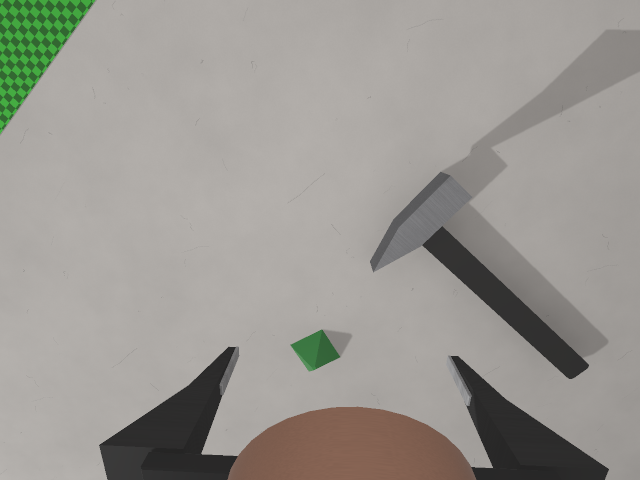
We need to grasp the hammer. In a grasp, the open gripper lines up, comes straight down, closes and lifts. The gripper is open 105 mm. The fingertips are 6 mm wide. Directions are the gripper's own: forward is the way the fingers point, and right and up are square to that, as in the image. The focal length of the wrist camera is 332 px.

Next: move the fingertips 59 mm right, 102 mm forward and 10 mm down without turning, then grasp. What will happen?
A finger hits the hammer on the way in.
